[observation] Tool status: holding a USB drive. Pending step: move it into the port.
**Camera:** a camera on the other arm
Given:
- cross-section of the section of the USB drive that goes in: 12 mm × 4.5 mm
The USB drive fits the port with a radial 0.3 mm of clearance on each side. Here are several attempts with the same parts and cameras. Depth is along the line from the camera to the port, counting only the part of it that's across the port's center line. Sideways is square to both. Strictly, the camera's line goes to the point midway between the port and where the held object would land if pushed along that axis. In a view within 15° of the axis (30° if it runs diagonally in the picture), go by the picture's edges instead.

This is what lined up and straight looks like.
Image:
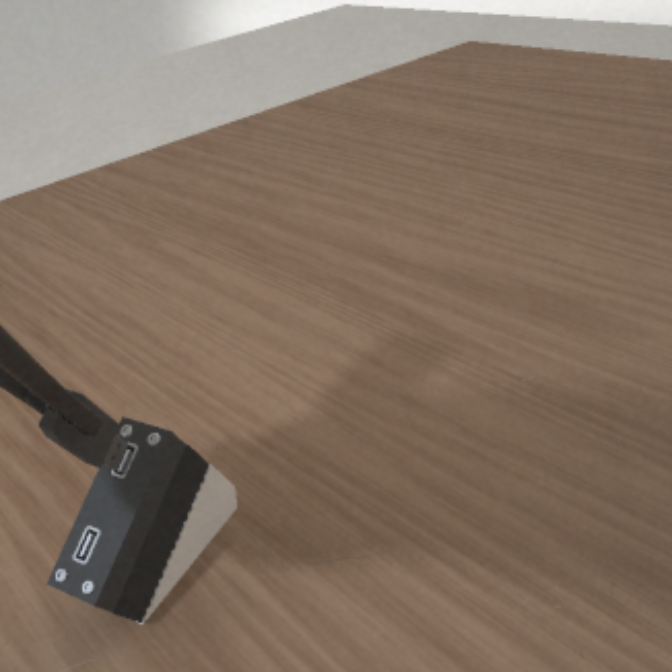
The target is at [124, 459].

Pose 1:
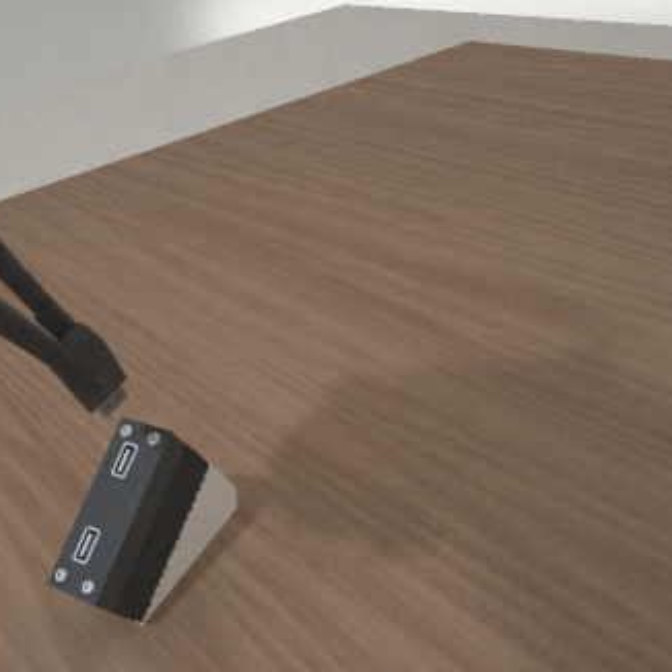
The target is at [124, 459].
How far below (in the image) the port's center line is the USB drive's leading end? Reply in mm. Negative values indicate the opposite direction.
-14.2
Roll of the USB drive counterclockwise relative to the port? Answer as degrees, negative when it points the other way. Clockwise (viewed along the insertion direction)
-20
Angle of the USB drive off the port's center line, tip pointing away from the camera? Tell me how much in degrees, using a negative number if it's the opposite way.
10

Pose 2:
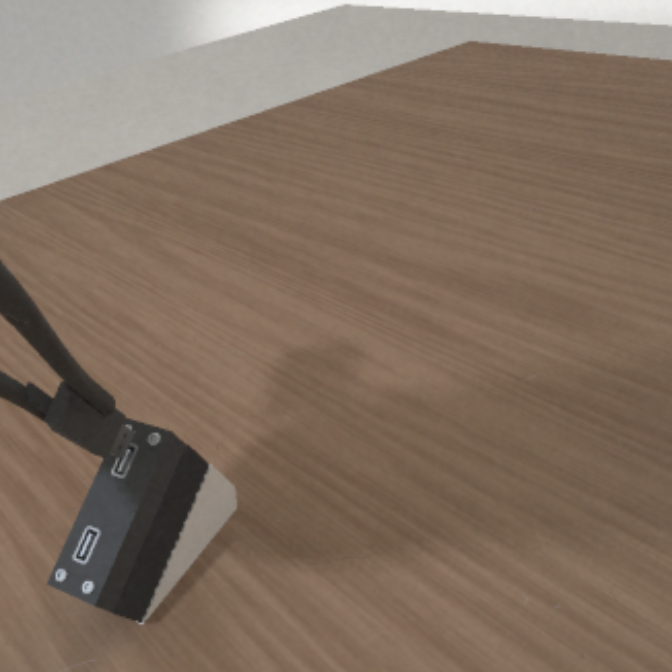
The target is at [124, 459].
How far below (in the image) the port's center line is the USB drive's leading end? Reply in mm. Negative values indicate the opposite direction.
-4.9
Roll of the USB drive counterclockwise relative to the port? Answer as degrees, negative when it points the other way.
-1

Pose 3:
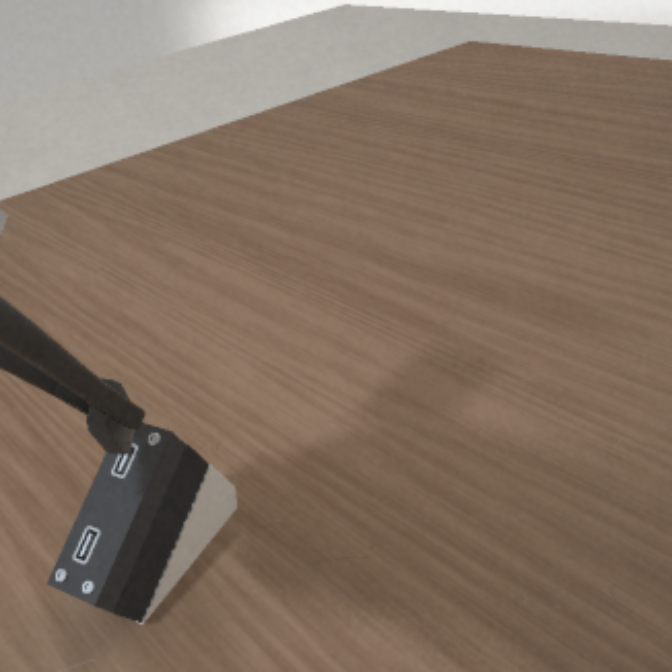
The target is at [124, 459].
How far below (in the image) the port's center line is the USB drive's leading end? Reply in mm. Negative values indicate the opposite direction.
-7.0
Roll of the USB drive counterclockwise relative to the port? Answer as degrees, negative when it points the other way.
12
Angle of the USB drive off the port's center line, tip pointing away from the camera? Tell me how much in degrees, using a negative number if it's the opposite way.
18
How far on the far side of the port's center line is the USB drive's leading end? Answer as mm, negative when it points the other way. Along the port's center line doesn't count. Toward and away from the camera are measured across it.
-3.4

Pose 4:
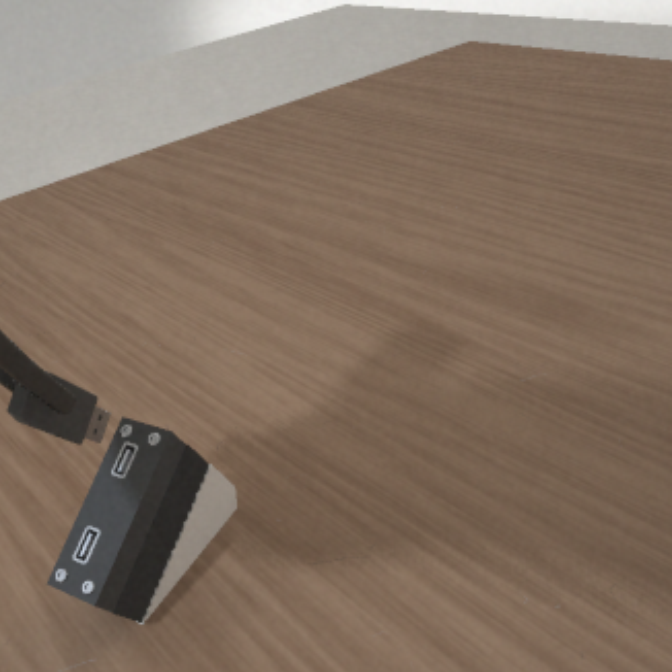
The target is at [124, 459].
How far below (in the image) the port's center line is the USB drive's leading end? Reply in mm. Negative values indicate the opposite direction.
-4.8
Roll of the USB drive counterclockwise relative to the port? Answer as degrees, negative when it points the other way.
0

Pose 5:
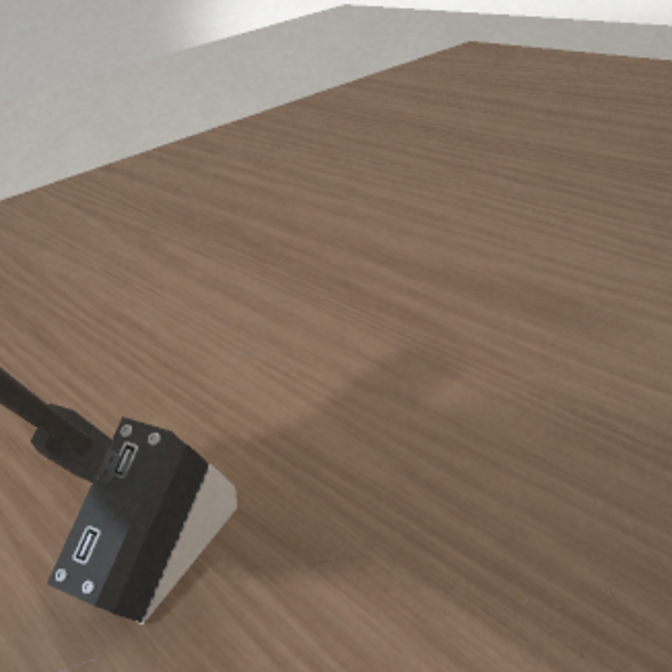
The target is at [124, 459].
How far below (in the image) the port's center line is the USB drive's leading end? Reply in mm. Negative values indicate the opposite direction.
6.2
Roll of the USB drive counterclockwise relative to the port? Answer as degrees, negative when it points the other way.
0
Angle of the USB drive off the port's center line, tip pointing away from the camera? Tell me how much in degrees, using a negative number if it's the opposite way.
0
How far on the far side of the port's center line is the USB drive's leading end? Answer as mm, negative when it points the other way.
1.7

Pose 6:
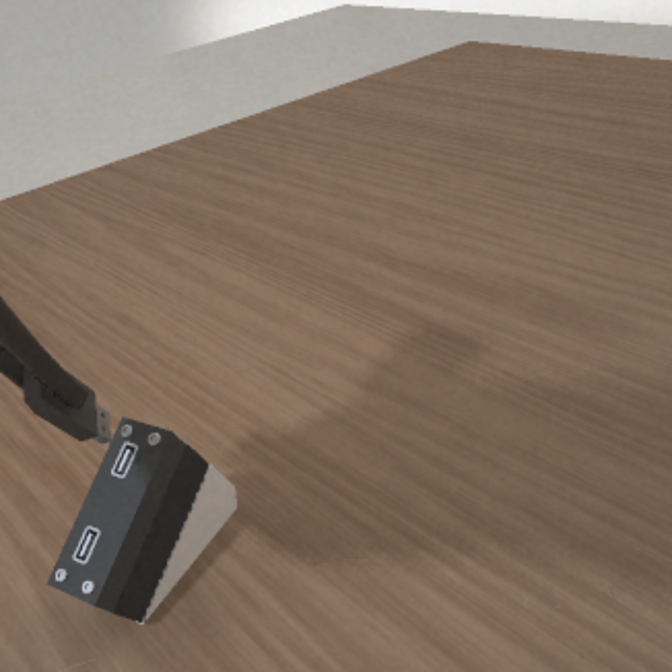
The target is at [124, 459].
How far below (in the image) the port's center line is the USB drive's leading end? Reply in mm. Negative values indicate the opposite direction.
-5.2
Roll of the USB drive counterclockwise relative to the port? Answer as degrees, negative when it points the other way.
30
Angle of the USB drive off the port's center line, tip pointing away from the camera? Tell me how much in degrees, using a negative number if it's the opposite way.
0

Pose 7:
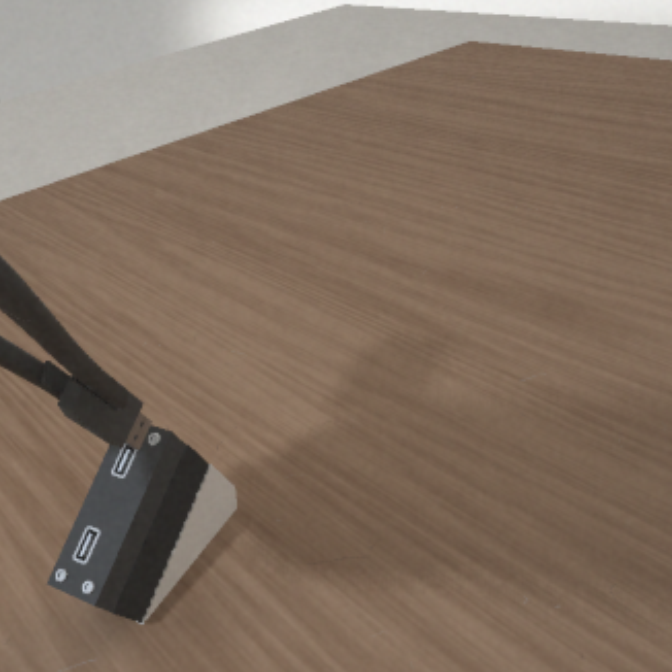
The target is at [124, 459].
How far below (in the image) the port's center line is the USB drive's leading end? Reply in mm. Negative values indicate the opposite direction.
-11.7
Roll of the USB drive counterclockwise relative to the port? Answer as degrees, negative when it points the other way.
-3
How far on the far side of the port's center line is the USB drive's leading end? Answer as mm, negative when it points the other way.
-9.9
